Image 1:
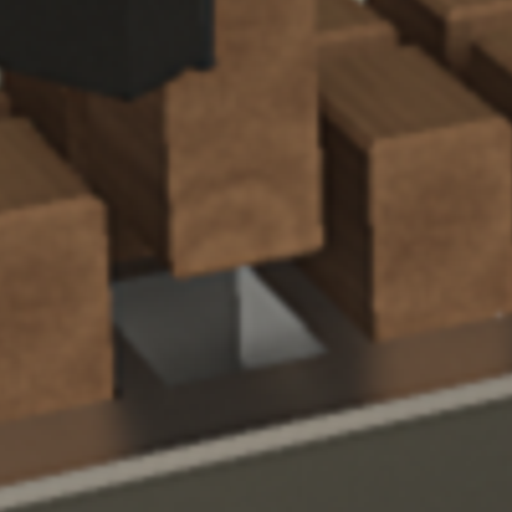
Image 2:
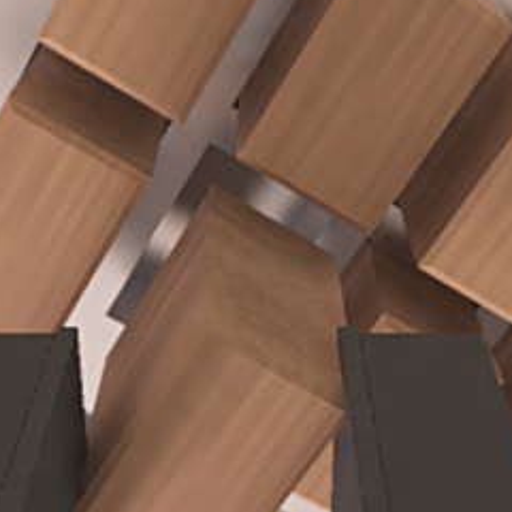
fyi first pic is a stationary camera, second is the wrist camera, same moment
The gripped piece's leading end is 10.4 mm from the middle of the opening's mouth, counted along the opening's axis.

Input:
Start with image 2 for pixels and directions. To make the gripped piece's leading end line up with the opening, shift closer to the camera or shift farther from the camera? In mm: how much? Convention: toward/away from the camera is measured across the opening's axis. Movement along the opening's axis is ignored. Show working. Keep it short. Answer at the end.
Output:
Image 2: leading end at [218, 304], opening at [216, 266]
Image 1: leading end at [206, 225], opening at [204, 319]
Let g be the gap along the axis, d the offset away from image 2's camera, and s the offset to the right in image 2
s ≈ 0.5 mm
In image 2 it looks 4.2 mm out along the axis: 0.38 g + 0.92 d = 4.2
In image 1 it looks 9.5 mm out along the axis: 0.91 g - 0.29 d + 0.3 s = 9.5
Solving: g = 10.4 mm, d = 0.3 mm
So: 0.3 mm closer

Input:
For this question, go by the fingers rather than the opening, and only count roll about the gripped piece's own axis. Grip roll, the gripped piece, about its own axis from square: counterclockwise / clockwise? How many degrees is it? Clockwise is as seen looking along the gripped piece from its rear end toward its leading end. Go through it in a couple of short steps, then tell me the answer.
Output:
Across its leading end, its midline runs from [165, 274] to [269, 332]
Square in the fingers, that would run from [157, 304] to [279, 304]
So it's rolled about 32° clockwise
So: 32 deg clockwise

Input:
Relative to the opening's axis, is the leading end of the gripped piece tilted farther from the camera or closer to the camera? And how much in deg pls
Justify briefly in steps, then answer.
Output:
If it were straight, the gripped piece would be seen about 24° from end-on
It's seen about 24° from end-on
Its rear end leans 24 - 24 = 0°
So: 0 deg
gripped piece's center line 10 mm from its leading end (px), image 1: [202, 134]
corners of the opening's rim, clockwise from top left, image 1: [85, 288], [237, 257], [328, 352], [168, 386]
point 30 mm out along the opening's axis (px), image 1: [193, 48]
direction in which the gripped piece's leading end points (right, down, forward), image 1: [0.02, 0.97, 0.24]
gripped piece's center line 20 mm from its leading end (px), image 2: [212, 385]
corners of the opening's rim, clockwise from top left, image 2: [209, 142], [333, 215], [222, 378], [104, 315]
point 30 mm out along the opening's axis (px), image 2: [207, 381]
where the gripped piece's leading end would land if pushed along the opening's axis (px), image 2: [220, 269]
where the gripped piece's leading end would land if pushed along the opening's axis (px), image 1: [209, 318]
